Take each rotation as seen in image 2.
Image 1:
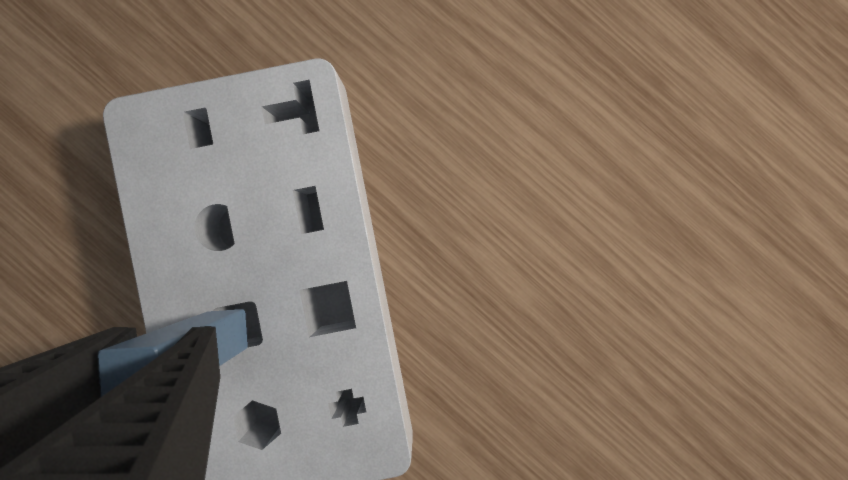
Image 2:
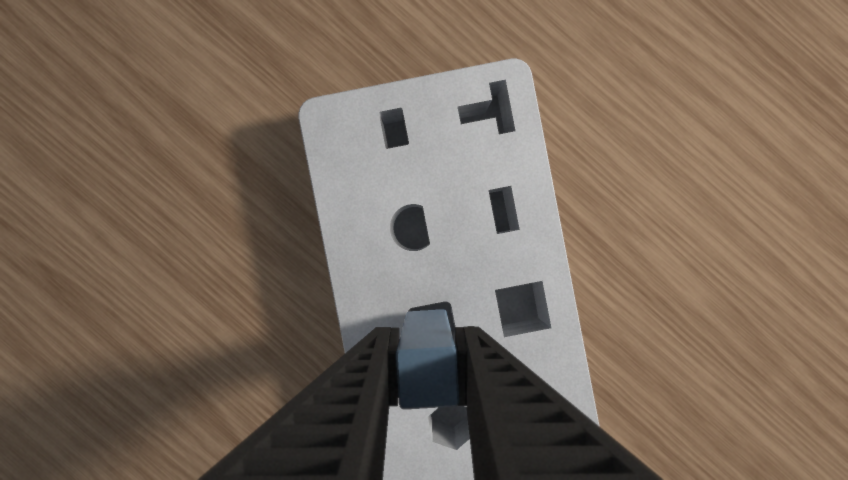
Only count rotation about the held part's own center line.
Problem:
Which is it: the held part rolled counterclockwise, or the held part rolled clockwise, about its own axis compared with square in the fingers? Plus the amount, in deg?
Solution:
Counterclockwise, 3.3°
